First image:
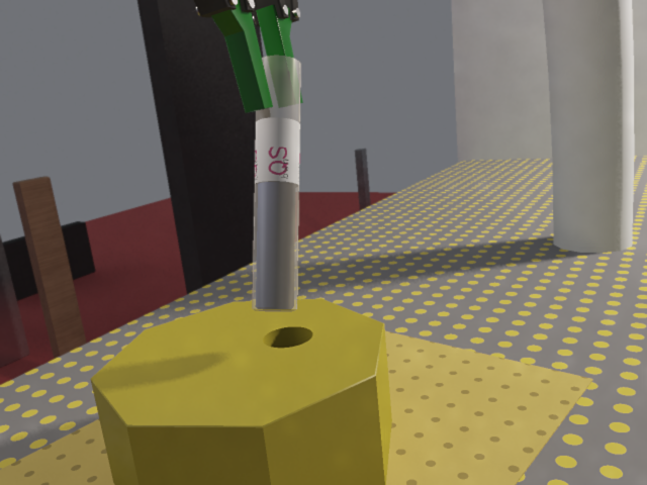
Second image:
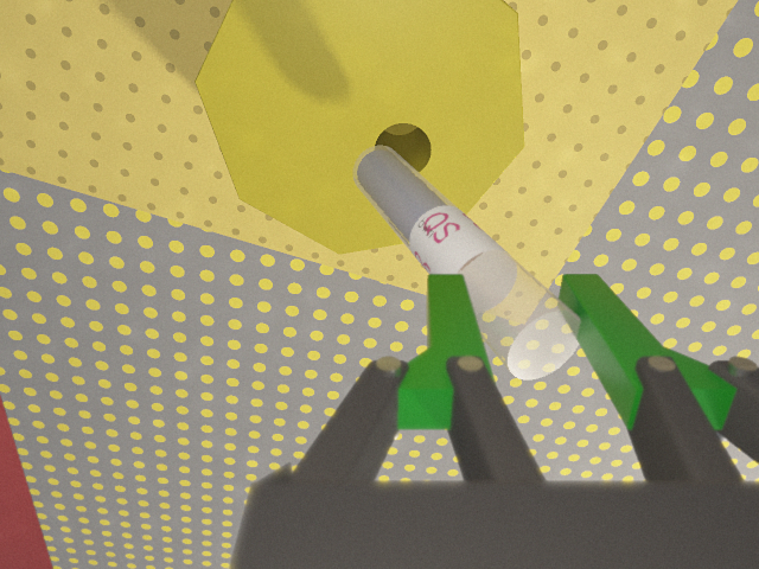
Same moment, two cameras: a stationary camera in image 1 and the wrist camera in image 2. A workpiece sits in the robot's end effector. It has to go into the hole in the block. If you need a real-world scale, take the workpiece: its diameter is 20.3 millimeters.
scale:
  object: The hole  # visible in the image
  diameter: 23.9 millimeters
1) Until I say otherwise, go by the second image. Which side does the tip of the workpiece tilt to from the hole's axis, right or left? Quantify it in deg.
left, 21°
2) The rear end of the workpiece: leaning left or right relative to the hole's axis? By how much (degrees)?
right, 21°
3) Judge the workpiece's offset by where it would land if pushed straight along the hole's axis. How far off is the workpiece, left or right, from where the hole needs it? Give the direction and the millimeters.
11 mm left
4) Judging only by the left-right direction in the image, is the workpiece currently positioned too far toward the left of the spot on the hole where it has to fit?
Yes
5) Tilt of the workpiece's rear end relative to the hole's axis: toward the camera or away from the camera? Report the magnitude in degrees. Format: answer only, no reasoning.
0°
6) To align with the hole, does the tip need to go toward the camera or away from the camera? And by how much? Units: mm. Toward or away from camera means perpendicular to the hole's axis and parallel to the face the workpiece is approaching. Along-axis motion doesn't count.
0 mm
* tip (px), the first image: [274, 310]
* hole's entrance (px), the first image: [287, 336]
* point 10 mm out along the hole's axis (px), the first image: [285, 317]
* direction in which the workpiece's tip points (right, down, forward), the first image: [-0.01, 1.00, -0.09]
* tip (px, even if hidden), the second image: [376, 169]
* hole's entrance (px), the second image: [402, 151]
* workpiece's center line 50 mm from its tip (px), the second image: [429, 225]
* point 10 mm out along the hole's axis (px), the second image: [403, 160]
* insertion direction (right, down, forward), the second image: [0.00, -0.58, 0.82]
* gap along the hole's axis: 18 mm
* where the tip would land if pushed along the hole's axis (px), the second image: [376, 152]
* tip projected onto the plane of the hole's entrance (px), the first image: [279, 346]
